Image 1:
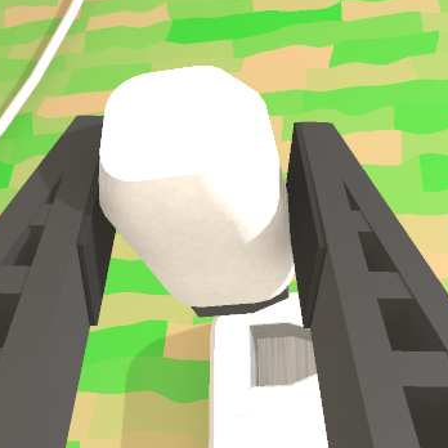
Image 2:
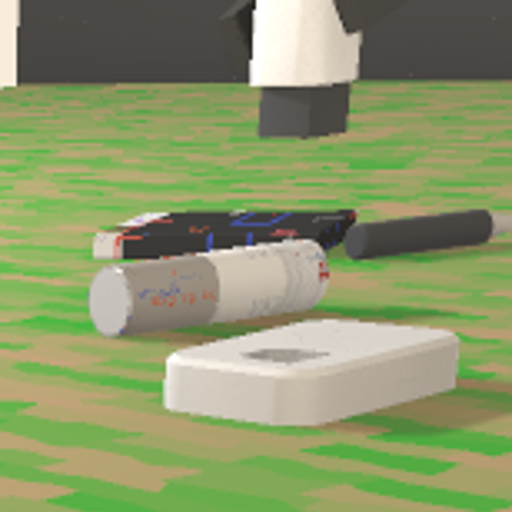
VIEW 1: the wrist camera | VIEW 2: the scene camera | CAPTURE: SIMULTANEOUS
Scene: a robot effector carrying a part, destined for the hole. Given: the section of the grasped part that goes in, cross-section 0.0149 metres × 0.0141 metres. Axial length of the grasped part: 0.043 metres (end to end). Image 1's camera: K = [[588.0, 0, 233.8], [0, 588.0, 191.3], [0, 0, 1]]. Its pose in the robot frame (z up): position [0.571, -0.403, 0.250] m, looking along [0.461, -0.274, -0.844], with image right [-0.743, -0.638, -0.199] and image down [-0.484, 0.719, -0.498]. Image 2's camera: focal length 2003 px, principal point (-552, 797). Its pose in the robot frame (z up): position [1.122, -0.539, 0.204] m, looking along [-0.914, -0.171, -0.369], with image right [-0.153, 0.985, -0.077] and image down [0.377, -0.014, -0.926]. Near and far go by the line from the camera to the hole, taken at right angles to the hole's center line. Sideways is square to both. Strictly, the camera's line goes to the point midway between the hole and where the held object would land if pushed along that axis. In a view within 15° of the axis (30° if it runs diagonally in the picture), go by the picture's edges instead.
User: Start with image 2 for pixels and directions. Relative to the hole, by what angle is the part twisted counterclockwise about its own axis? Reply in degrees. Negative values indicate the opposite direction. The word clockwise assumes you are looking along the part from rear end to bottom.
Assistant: 0.0
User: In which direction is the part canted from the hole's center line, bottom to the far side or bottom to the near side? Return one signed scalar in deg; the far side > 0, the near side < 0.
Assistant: -0.2
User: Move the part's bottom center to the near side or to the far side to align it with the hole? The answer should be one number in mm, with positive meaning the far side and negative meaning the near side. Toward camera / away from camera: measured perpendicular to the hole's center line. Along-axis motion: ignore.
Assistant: -0.1
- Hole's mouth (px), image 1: (282, 353)
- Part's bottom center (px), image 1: (243, 273)
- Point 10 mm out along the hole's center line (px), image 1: (276, 341)
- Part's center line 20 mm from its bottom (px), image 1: (216, 219)
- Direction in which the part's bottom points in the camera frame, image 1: [0.20, 0.50, 0.85]
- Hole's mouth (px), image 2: (281, 355)
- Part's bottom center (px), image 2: (298, 135)
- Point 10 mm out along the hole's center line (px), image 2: (285, 313)
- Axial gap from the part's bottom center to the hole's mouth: 50.7 mm
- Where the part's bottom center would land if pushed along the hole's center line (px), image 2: (282, 355)
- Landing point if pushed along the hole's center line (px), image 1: (282, 353)
